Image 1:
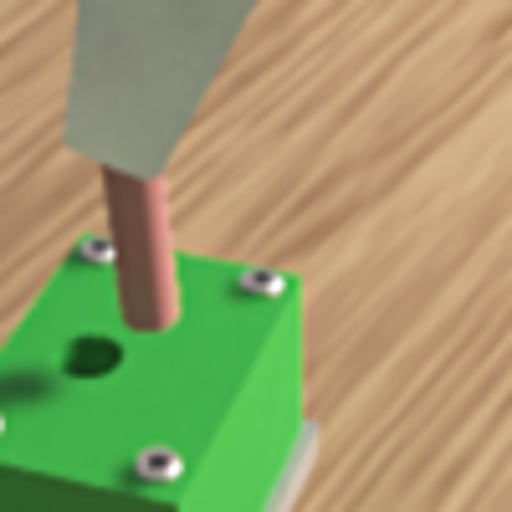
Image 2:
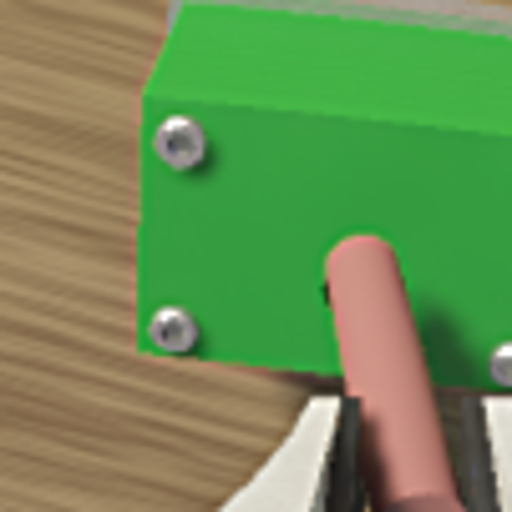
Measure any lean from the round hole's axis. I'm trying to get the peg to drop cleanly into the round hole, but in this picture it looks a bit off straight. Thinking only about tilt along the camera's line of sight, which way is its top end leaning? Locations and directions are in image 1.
Toward the camera

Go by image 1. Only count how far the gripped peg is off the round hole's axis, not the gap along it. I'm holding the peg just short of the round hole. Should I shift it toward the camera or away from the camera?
I should shift it away from the camera.

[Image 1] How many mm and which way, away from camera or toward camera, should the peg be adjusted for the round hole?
3 mm away from the camera.

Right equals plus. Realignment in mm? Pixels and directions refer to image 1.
-10 mm

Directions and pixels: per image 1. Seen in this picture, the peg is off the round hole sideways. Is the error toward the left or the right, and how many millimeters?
Toward the right, 10 mm

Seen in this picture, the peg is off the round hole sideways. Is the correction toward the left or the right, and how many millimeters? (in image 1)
Toward the left, 10 mm
